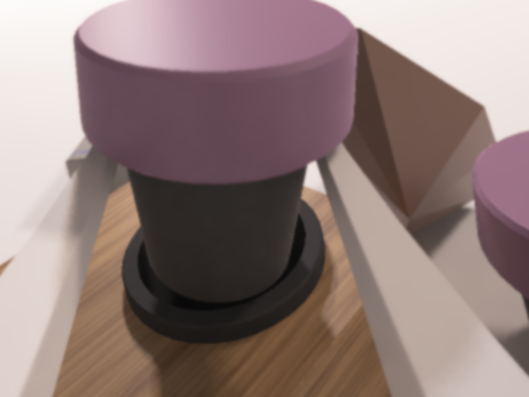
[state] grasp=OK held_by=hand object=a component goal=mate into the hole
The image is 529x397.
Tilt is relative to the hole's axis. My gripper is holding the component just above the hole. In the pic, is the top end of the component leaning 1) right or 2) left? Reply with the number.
1

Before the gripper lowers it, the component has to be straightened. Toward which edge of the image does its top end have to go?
Left

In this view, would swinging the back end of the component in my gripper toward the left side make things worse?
No

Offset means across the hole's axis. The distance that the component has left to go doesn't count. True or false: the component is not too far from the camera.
True

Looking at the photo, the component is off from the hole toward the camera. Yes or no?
Yes

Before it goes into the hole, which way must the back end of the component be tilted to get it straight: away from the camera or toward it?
The back end must be tilted 3° away from the camera.

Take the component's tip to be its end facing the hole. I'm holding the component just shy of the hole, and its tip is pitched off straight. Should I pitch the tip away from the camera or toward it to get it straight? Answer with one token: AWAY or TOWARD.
TOWARD
